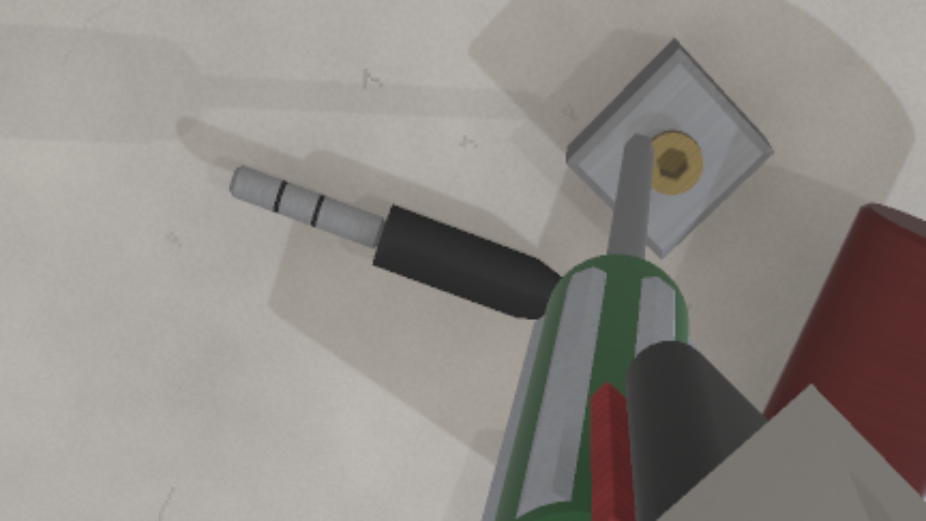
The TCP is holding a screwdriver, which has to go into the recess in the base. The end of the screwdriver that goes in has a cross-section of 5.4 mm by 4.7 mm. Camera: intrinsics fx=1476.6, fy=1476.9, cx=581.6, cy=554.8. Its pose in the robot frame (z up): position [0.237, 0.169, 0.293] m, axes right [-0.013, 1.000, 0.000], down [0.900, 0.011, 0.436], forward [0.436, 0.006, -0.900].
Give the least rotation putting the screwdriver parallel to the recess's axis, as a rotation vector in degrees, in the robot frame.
[-4, -4, 0]

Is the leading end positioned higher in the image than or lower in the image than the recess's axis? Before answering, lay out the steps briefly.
Leading end at [639, 147], recess at [672, 164]
Gap along the axis ≈ 7.1 mm
Pushed straight in, it lands at [638, 140]
Its miss has a component of 24.0 px up in the image
Scale that way ≈ 5.64 px/mm
Offset = 24.0 / 5.64 = 4.3 mm
Final answer: higher

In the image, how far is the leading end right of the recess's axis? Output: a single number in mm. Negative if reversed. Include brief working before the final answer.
Leading end at [639, 147], recess at [672, 164]
Gap along the axis ≈ 7.1 mm
Pushed straight in, it lands at [638, 140]
Its miss has a component of 34.9 px left
Scale that way ≈ 5.53 px/mm
Offset = 34.9 / 5.53 = 6.3 mm
Final answer: -6.3

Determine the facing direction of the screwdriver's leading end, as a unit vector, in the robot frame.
[-0.07, 0.07, -1.00]

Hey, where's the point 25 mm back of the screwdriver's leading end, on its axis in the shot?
[634, 186]

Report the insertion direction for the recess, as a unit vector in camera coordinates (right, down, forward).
[0.00, -0.44, 0.90]

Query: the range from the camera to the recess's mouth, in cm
27.8 cm

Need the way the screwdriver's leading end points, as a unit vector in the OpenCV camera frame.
[0.07, -0.49, 0.87]

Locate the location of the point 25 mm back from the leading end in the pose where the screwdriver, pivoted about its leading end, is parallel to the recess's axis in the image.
[645, 176]
